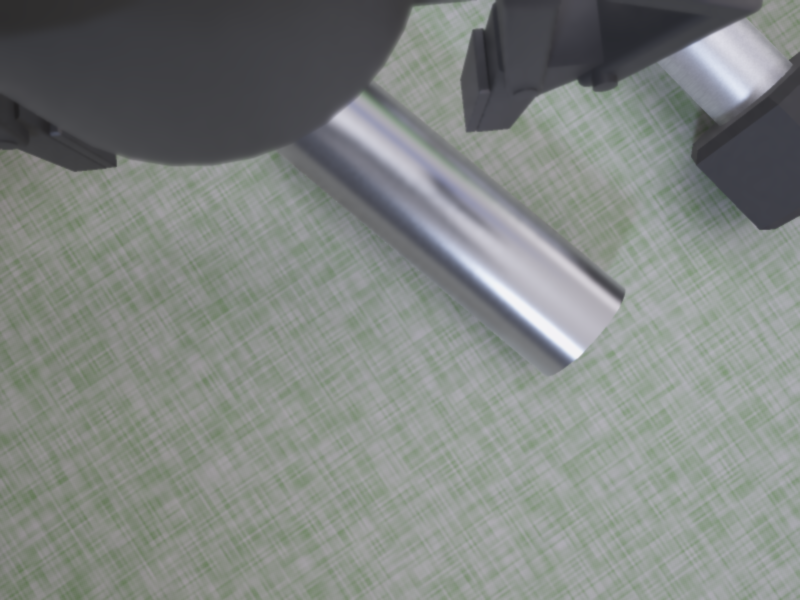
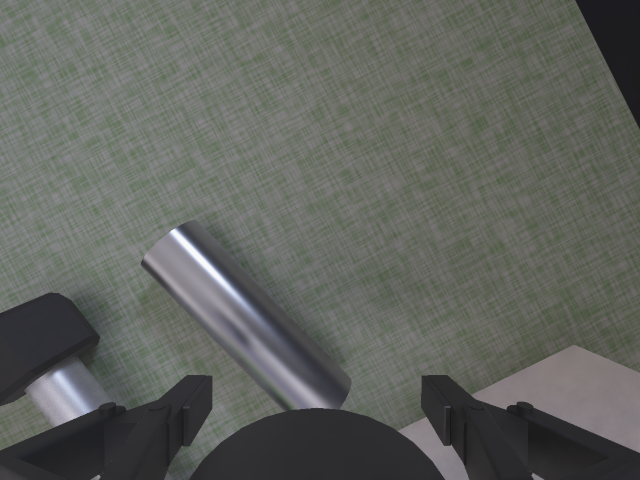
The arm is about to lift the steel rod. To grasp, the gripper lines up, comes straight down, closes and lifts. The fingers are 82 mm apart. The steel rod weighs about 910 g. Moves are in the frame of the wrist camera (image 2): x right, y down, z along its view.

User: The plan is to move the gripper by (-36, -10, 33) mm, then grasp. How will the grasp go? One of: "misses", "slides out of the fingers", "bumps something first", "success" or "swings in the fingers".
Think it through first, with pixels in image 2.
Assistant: Open fingertips: (159, 340) and (327, 340)
Their height above the table: 29 mm
Way in: clear.
The fingers overlap it by 7 mm from their tips.
They meet a corner or a slope.
That's too steep for friction to hold.
Answer: slides out of the fingers
